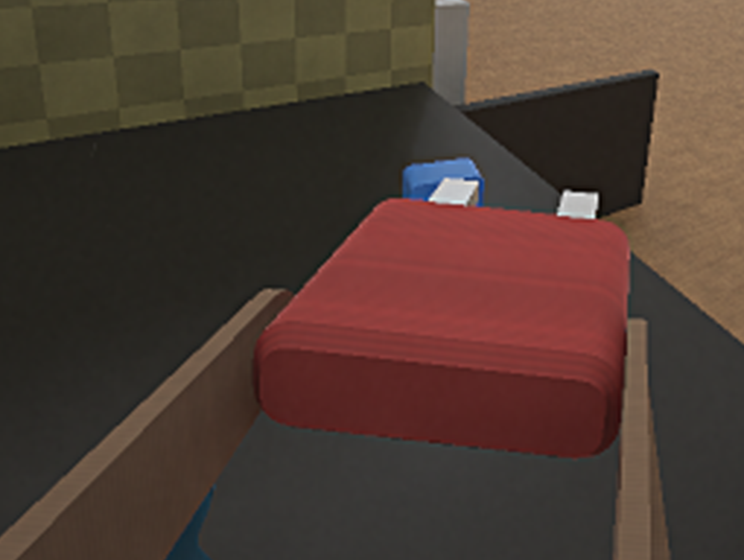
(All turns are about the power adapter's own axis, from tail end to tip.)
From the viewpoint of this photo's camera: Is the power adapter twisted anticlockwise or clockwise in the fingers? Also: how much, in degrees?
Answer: 2° clockwise

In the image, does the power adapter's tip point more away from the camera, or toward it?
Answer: Away

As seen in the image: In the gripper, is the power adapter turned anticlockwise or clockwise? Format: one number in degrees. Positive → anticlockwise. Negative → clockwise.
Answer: -2
